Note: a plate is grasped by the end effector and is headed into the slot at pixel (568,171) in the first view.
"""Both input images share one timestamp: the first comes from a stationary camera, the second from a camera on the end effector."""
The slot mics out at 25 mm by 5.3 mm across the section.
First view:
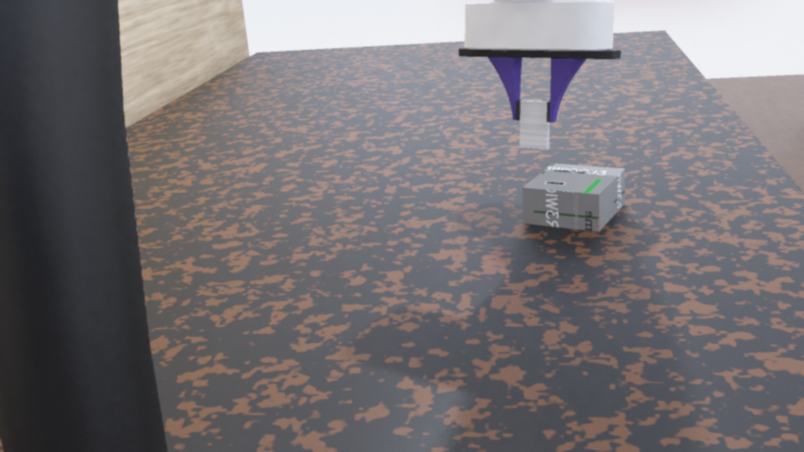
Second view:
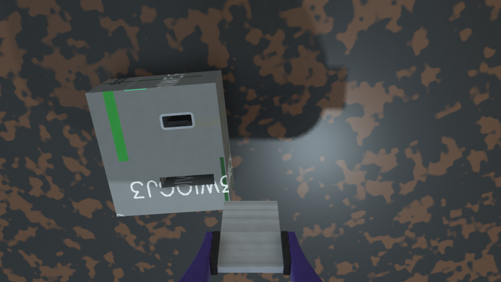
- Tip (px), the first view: (534, 148)
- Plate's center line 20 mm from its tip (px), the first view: (534, 121)
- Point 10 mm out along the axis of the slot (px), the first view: (568, 158)
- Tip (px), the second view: (250, 203)
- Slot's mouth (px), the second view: (187, 180)
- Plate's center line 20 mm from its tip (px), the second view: (250, 237)
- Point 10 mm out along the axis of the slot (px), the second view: (183, 191)
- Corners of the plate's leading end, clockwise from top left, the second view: (223, 200), (277, 200), (276, 206), (224, 206)
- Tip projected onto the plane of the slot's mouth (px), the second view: (250, 187)
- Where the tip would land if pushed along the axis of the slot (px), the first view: (534, 166)
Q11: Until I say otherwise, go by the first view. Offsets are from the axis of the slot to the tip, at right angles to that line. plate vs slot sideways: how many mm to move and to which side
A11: 25.1 mm, right
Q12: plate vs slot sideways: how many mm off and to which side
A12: 25.1 mm, left
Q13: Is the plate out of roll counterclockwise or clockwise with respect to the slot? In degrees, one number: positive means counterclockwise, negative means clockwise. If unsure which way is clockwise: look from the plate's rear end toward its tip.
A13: -5
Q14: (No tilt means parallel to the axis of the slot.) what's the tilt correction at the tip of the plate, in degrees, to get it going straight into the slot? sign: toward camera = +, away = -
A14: -8°
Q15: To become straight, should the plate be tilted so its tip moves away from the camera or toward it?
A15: It should be tilted so its tip moves away from the camera.
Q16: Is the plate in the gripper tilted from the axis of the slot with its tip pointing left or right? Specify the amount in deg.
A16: 3° left
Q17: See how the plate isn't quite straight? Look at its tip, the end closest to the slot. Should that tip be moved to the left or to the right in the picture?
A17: Right
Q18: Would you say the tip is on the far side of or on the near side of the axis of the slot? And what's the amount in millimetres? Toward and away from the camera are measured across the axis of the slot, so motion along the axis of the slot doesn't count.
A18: 15.3 mm to the far side
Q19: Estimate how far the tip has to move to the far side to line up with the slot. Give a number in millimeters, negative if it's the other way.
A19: -15.3
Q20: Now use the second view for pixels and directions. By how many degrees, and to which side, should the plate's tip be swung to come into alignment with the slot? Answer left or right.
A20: 2 degrees, right
